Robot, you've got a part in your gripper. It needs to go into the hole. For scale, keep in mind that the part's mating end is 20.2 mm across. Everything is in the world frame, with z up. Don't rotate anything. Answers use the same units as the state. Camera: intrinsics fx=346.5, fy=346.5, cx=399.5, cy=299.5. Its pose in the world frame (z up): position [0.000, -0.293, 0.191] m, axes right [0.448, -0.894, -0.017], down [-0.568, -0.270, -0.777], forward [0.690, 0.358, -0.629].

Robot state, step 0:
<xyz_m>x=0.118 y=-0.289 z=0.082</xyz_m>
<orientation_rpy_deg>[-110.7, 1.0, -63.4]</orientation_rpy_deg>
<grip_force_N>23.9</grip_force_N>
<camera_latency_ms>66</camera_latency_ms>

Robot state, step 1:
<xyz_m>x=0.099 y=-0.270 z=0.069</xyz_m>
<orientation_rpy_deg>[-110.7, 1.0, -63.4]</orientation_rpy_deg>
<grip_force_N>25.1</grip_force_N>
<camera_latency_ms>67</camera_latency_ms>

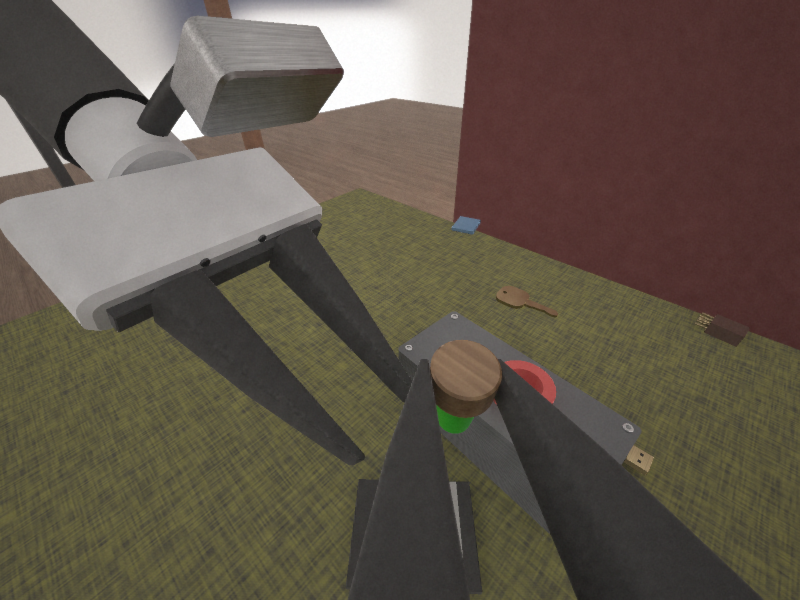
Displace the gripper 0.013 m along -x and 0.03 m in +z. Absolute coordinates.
x=0.086 y=-0.270 z=0.099
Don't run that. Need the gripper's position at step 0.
x=0.118 y=-0.289 z=0.082
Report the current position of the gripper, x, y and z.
x=0.099 y=-0.270 z=0.069
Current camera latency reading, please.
67 ms
